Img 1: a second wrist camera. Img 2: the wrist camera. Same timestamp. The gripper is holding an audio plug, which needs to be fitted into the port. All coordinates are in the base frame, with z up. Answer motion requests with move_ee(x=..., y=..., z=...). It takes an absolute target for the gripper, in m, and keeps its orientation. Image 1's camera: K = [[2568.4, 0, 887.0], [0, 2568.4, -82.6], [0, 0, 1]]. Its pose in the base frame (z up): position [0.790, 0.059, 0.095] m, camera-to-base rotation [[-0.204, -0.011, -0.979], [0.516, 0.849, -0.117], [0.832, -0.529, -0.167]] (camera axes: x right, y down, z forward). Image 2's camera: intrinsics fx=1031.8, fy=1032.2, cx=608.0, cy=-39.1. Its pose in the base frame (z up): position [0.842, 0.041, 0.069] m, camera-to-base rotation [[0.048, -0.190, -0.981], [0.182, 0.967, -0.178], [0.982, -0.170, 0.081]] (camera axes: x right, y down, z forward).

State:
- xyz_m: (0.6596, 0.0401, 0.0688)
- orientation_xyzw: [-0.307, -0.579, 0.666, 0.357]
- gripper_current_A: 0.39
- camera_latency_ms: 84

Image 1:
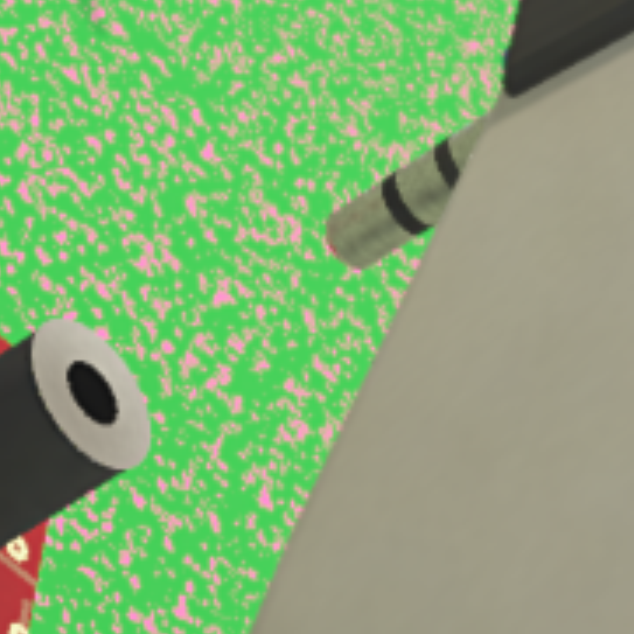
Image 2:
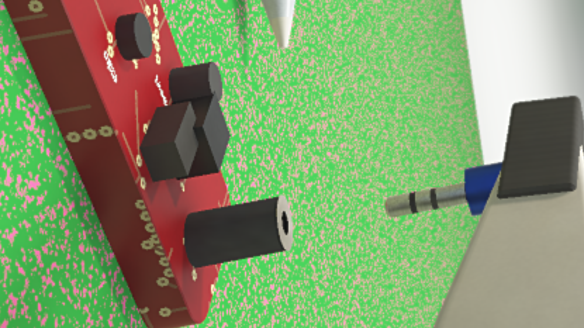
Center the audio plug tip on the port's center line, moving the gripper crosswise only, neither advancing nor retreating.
move_ee(x=0.6586, y=0.0394, z=0.0688)
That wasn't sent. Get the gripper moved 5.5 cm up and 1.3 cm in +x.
move_ee(x=0.6726, y=0.0401, z=0.1238)
